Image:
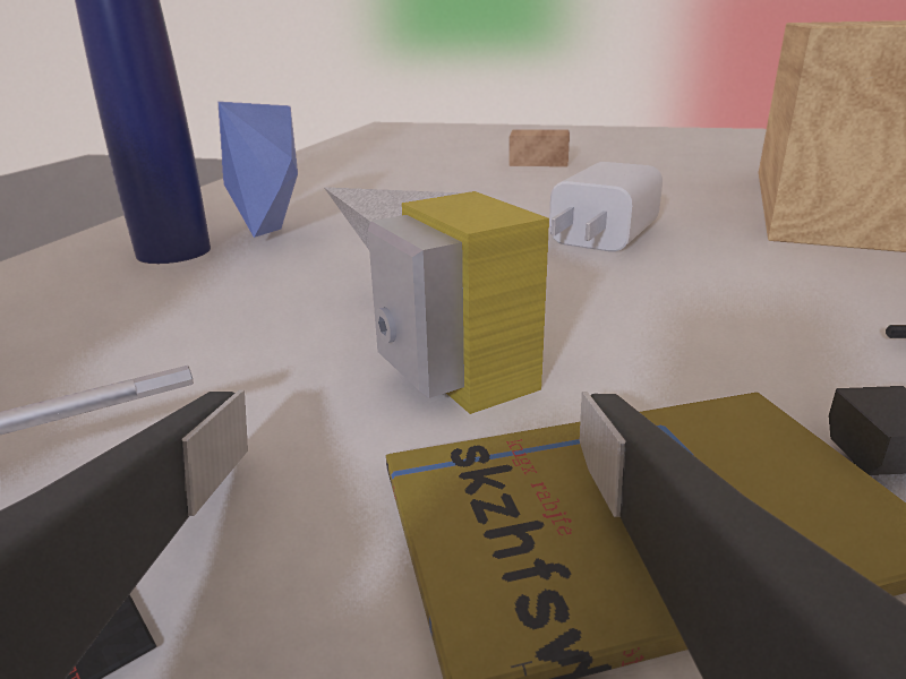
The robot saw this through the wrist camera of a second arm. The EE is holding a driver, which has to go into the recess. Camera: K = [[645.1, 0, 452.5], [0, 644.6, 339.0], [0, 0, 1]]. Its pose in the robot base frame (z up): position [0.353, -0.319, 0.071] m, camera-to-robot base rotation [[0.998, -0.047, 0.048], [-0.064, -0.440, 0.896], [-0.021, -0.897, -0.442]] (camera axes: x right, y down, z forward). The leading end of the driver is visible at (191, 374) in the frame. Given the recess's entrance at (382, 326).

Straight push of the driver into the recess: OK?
Yes. It's lined up and straight, so slide it straight in.
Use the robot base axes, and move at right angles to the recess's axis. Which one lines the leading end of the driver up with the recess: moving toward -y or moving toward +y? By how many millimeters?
0.2 mm -y
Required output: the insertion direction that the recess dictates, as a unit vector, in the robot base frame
[0.89, 0.45, 0.00]
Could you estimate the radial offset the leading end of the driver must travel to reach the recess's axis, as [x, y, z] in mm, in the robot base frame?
[0.1, -0.2, 0.2]
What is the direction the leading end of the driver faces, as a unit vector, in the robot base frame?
[0.90, 0.45, 0.01]
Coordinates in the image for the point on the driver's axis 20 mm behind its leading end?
(75, 404)
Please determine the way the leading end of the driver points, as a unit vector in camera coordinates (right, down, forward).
[0.86, -0.24, 0.44]
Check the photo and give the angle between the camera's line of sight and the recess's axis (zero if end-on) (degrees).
69
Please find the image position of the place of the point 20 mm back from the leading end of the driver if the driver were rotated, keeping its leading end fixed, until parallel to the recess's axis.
(75, 403)
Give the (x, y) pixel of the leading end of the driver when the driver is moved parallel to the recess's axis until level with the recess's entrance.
(382, 326)
